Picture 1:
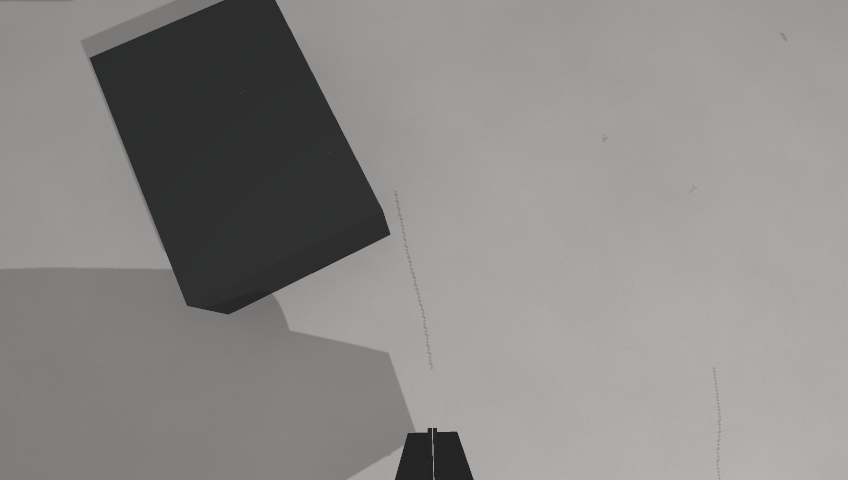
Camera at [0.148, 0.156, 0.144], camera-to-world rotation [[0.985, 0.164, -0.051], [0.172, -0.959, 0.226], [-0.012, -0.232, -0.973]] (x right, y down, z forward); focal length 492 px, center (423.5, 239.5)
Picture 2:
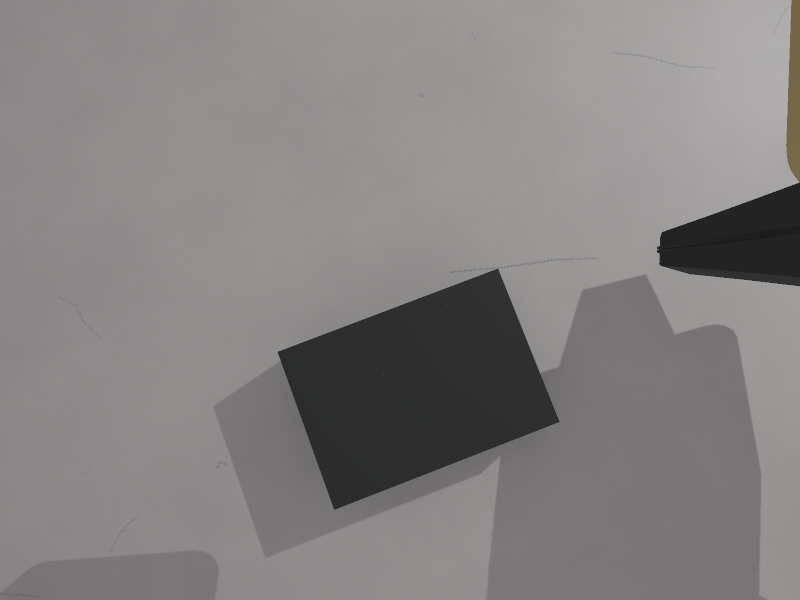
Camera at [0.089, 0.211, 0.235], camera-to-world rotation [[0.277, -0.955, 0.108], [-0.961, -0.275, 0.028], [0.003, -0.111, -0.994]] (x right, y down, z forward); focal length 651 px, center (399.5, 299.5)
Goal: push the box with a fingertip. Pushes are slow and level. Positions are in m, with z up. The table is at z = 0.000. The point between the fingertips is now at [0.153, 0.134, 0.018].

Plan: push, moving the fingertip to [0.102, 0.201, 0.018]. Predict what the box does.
It slides, and turns counterclockwise by about 10° (seen from above).

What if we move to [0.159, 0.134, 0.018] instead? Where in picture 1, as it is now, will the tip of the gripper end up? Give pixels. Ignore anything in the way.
[457, 459]
